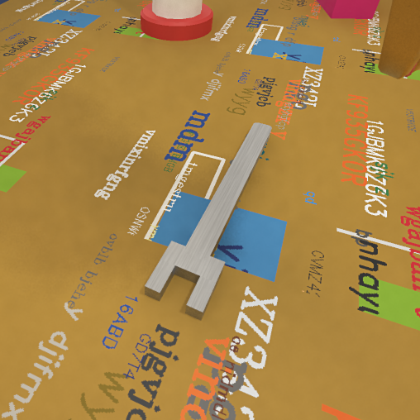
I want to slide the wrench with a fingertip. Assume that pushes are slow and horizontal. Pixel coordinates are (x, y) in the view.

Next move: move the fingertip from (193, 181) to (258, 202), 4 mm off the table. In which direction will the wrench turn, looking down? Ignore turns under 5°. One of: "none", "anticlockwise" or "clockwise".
clockwise
